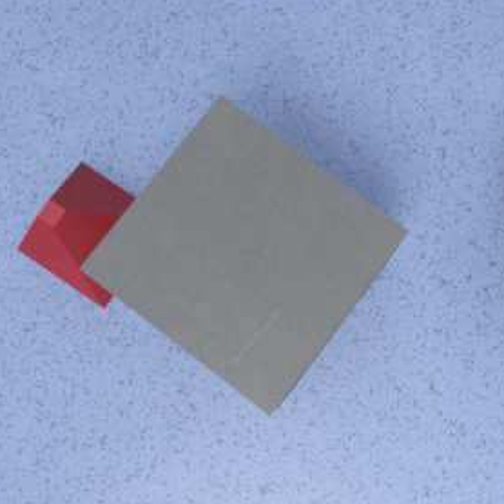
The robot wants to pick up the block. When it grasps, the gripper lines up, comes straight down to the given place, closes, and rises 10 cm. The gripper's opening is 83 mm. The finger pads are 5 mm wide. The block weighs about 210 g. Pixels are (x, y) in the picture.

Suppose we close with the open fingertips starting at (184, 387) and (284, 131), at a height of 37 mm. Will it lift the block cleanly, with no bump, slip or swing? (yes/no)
yes
